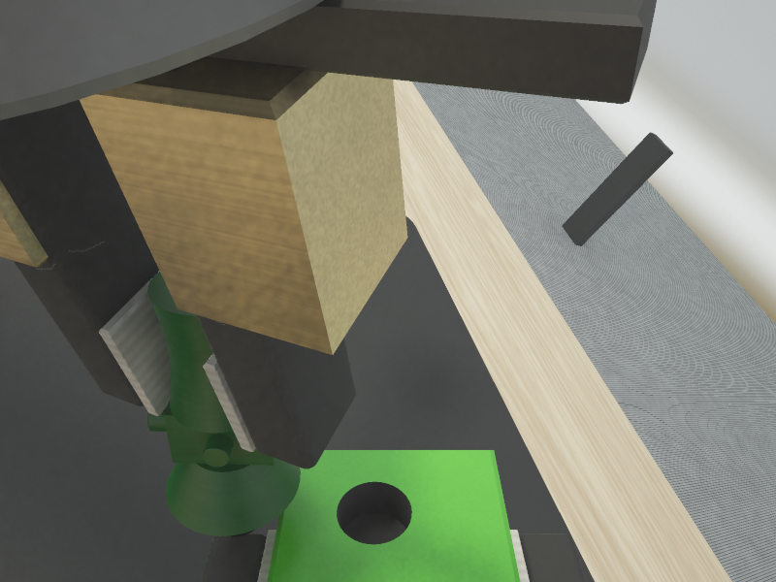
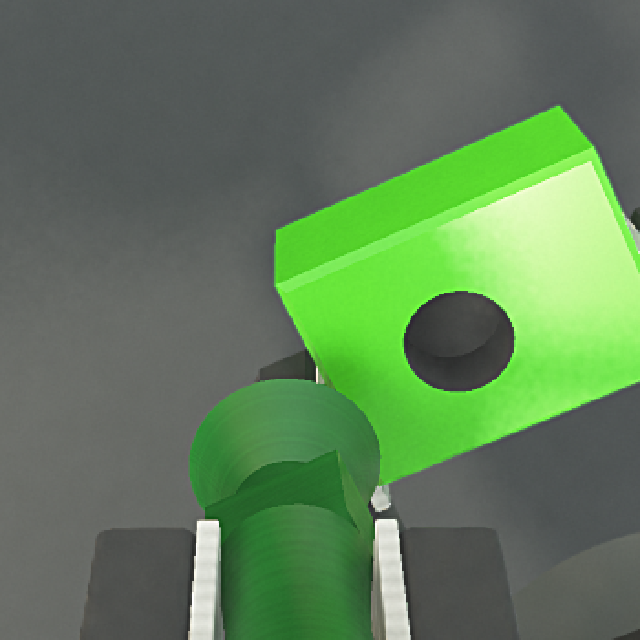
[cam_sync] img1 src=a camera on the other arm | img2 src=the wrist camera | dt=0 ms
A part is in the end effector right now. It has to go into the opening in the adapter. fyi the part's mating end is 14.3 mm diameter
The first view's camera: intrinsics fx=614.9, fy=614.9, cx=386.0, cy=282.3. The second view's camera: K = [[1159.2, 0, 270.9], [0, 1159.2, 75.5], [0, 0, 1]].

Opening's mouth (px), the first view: (374, 511)
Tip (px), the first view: (239, 513)
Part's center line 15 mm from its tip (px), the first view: (232, 462)
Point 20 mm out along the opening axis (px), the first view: (373, 441)
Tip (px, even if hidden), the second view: (281, 423)
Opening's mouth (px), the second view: (459, 342)
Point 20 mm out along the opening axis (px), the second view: (482, 418)
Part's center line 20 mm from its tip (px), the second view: (288, 508)
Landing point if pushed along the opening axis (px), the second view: (281, 422)
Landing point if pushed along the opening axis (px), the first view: (239, 514)
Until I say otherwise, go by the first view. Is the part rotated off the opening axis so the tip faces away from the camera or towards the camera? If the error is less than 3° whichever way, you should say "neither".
neither
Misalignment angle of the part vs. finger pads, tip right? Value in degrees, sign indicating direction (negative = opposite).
-2
